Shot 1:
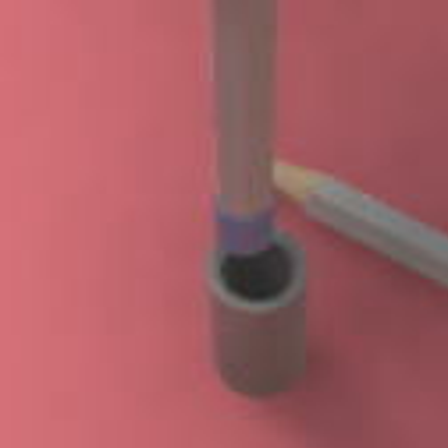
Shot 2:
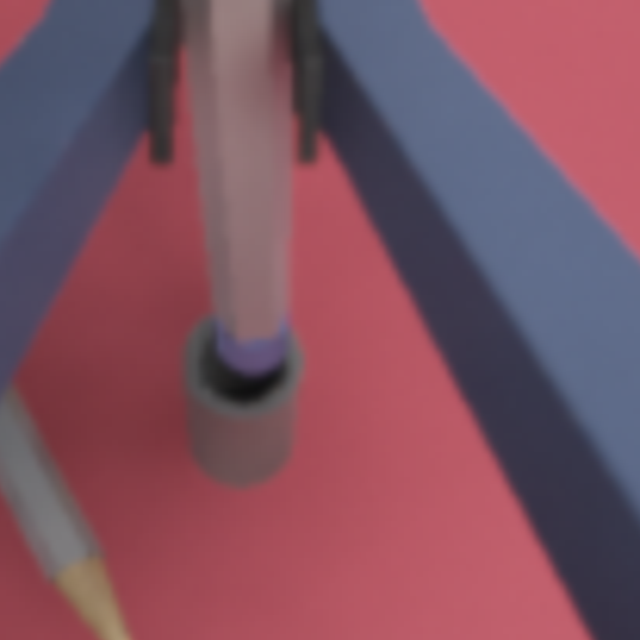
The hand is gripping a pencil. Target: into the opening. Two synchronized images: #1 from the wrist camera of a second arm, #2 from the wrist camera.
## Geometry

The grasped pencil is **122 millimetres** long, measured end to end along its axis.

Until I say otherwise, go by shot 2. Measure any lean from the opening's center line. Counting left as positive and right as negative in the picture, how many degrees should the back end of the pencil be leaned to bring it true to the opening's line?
-2°

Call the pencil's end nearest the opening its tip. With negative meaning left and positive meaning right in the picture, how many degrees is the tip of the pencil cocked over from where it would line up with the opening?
2°

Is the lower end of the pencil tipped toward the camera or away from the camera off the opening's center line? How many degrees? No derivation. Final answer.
1° away

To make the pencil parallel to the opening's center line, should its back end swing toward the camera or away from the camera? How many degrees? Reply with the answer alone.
1° away

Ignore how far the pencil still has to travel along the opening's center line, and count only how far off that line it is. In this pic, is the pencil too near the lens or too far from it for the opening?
Too near

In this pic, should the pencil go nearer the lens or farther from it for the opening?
Farther
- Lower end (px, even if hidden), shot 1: (244, 233)
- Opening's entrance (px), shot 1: (256, 266)
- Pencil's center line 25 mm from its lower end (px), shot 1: (244, 150)
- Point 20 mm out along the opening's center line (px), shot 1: (254, 208)
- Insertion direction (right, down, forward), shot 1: [0.02, 0.39, 0.92]
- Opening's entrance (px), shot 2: (243, 360)
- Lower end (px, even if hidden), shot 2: (253, 341)
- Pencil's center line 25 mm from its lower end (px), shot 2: (249, 271)
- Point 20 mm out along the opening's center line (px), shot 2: (244, 307)
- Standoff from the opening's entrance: 11 mm
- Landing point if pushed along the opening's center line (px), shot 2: (252, 368)
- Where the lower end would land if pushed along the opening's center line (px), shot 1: (246, 264)

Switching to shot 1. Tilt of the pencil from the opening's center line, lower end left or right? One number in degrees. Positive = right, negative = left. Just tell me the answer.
-1
